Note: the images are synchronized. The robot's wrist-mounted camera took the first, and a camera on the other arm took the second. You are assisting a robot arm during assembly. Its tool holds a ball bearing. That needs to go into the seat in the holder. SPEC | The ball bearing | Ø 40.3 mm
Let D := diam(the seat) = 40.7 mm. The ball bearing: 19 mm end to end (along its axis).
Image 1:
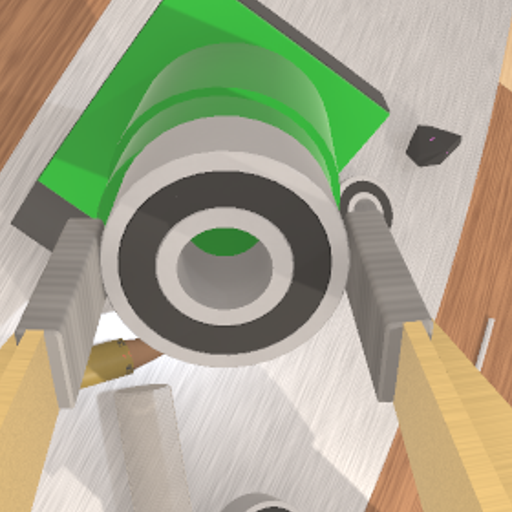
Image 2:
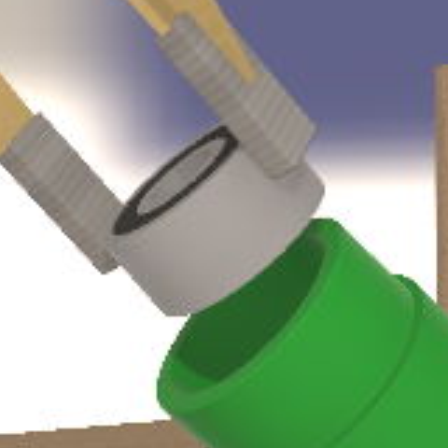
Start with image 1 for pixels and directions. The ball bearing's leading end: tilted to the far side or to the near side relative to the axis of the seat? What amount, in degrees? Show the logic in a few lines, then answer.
Leading end at (224, 220)
10 mm back along its center line: (224, 245)
If it were straight, that would be at (220, 249)
The difference has a component of 4.5 px to the near side
At about 4.87 px/mm, that's 4.5 / 4.87 = 0.9 mm
Its rear end leans asin(0.9 / 10) = 5° that way, so its leading end points to the far side
Answer: Far side, 5°
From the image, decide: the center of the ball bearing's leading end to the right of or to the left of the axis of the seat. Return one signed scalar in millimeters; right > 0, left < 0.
1.1
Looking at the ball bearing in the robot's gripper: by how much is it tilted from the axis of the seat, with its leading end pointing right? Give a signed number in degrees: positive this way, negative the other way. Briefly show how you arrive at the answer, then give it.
Leading end at (224, 220)
10 mm back along its center line: (224, 245)
If it were straight, that would be at (220, 249)
The difference has a component of 3.4 px right
At about 5.86 px/mm, that's 3.4 / 5.86 = 0.6 mm
Its rear end leans asin(0.6 / 10) = 3° that way, so its leading end points left
Answer: -3
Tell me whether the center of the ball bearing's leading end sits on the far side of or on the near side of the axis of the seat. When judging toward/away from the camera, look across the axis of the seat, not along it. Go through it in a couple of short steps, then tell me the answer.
Image 1: leading end at (224, 220), seat at (215, 243)
Image 2: leading end at (240, 246), seat at (244, 311)
Let g be the gap along the axis, d the offset away from image 1's camera, and s the offset to the right in image 1
s ≈ 1.1 mm
In image 1 it looks -4.6 mm out along the axis: 0.54 g + 0.84 d - 0.01 s = -4.6
In image 2 it looks 9.1 mm out along the axis: 0.94 g - 0.21 d - 0.26 s = 9.1
Solving: g = 7.7 mm, d = -10.4 mm
Answer: Near side
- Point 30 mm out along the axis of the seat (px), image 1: (199, 338)
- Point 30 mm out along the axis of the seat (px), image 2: (133, 208)
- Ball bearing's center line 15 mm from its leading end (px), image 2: (192, 189)
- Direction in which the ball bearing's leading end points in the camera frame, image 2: [0.65, 0.73, 0.20]
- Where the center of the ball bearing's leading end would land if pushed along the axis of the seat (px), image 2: (267, 272)
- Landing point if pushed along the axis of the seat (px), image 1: (227, 200)
